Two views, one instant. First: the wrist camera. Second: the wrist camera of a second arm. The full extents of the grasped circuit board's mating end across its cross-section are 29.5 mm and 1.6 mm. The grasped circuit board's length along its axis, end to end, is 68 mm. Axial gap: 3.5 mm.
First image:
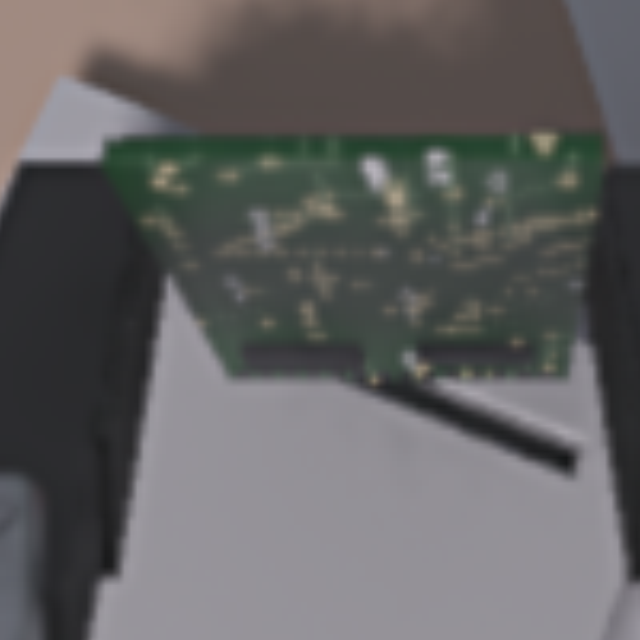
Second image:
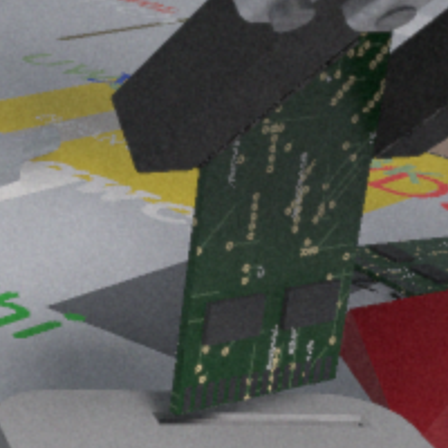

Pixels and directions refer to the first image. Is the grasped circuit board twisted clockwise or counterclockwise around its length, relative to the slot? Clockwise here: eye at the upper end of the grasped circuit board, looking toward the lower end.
counterclockwise
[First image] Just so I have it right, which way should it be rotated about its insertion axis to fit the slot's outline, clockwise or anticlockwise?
Clockwise
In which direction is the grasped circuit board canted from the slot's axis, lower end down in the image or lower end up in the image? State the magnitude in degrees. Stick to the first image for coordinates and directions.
1 deg down
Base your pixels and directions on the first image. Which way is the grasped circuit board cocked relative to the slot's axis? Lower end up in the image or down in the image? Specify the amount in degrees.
1 deg down
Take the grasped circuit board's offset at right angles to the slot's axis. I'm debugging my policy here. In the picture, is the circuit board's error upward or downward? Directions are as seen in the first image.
Upward
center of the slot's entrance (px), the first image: (416, 390)
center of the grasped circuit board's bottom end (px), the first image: (398, 371)
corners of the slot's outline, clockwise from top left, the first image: (264, 310), (583, 443), (573, 472), (252, 337)
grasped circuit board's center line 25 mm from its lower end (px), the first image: (385, 307)
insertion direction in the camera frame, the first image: [0.02, 0.39, 0.92]
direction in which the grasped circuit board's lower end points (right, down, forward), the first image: [0.05, 0.41, 0.91]
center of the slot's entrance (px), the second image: (263, 419)
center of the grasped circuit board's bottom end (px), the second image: (254, 395)
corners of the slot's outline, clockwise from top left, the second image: (157, 414), (360, 416), (367, 424), (162, 422)
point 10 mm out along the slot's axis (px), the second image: (275, 353)
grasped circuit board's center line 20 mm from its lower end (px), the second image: (274, 258)
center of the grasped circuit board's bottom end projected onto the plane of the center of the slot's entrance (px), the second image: (250, 418)
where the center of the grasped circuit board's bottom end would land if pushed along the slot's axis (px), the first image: (399, 378)
